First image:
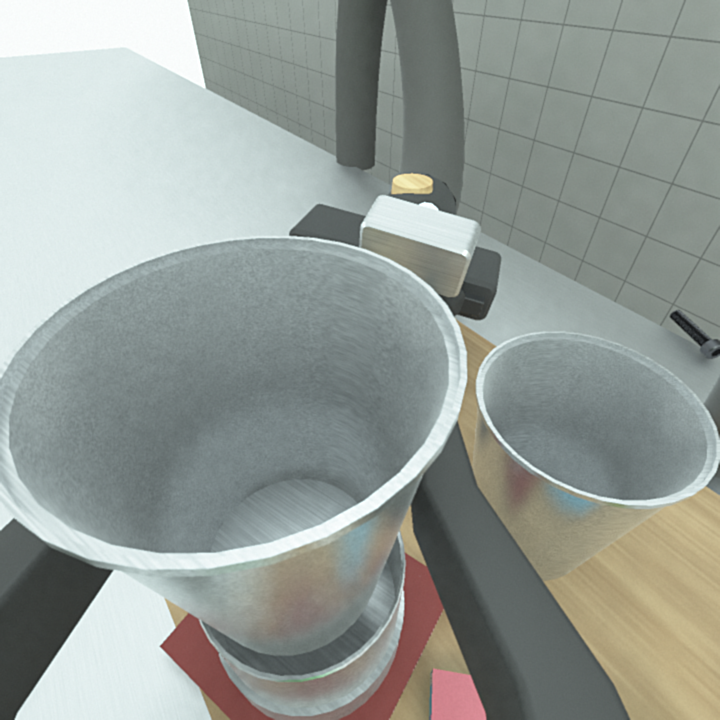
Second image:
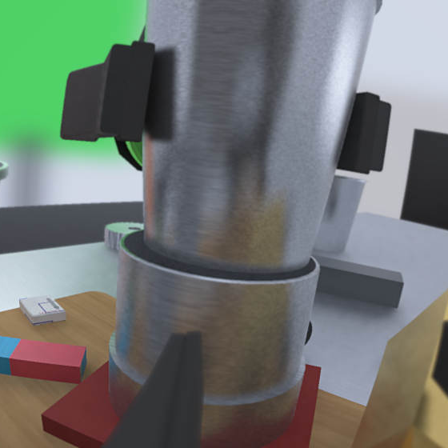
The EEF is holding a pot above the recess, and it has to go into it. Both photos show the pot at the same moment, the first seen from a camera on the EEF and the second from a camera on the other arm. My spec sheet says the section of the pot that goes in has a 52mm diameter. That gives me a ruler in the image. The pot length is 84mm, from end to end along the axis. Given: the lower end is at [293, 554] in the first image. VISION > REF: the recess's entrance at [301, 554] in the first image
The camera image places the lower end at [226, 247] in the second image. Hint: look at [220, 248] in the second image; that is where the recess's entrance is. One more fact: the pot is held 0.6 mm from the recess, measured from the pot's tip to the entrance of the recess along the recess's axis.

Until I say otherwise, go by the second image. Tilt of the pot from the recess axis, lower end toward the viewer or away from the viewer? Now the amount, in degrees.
0 degrees
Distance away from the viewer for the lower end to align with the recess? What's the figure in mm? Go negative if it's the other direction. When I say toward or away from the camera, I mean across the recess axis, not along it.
-0.8
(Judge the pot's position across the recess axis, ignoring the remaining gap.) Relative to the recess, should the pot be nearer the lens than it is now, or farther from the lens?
Nearer
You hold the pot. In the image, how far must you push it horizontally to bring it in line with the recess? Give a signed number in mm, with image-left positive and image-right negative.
+1.9 mm
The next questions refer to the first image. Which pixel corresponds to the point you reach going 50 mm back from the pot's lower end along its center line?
[270, 458]
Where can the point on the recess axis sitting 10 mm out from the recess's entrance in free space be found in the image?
[297, 539]
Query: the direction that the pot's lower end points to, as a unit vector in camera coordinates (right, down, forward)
[0.00, 0.73, 0.68]
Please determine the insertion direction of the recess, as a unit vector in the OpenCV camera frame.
[0.00, 0.73, 0.68]
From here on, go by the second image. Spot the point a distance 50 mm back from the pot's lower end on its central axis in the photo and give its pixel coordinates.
[248, 87]
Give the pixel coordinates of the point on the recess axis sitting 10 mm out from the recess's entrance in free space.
[224, 217]
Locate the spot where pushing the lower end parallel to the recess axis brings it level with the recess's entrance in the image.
[226, 248]
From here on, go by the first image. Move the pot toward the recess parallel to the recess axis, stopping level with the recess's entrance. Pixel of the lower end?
[294, 554]
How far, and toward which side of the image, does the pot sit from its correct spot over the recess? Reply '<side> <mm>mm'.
left 2.0mm
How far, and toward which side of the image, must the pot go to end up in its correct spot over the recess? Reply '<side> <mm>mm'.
right 2.0mm
